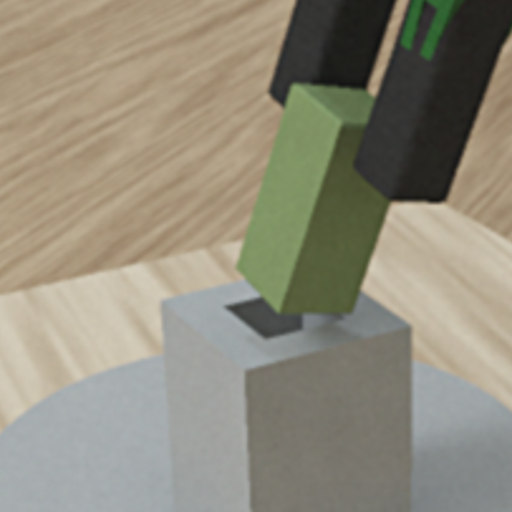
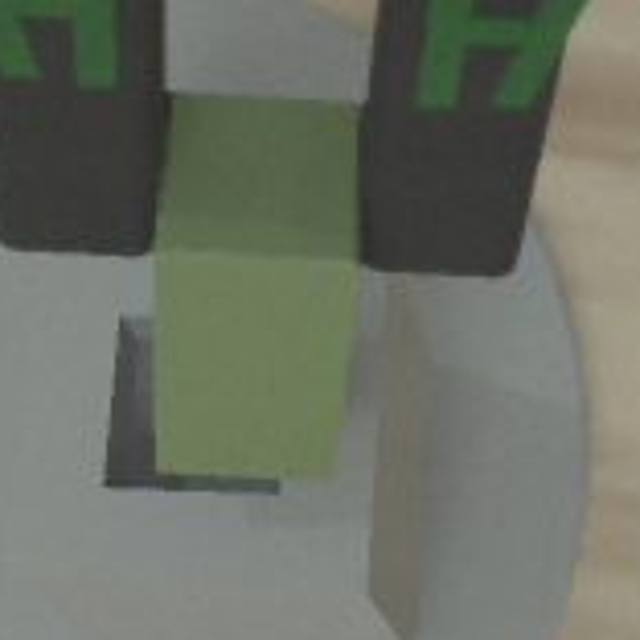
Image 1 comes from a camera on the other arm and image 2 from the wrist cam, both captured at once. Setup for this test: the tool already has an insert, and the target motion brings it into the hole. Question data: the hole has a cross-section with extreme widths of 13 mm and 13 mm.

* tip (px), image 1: [293, 293]
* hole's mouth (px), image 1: [284, 312]
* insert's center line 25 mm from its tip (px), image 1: [347, 129]
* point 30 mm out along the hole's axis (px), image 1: [277, 109]
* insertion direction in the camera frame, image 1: [0.01, 0.88, 0.48]
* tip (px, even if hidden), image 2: [249, 401]
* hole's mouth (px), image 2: [198, 403]
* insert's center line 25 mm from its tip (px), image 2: [260, 205]
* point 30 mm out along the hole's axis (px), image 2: [111, 284]
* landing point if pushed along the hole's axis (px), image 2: [260, 418]
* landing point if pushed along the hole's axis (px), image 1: [293, 325]
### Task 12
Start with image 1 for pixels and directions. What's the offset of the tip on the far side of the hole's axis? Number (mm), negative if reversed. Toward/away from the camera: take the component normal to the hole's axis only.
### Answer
-5
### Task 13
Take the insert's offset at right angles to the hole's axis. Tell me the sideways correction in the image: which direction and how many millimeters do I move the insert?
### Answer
Left, 1 mm
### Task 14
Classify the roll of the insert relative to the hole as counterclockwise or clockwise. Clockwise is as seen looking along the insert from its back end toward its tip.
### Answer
counterclockwise
